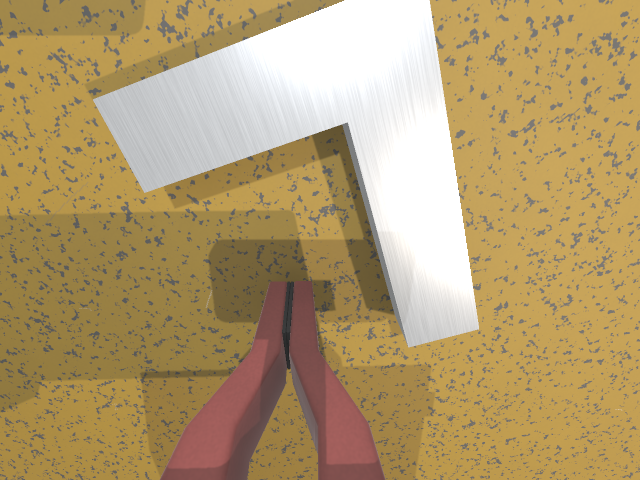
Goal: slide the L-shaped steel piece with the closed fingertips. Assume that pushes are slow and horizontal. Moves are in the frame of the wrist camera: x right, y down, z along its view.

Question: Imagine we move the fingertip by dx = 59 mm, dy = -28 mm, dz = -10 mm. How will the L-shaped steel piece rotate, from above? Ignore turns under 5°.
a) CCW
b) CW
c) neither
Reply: a

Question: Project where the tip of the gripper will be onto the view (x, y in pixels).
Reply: (469, 220)

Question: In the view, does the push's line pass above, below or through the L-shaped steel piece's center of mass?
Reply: Below it
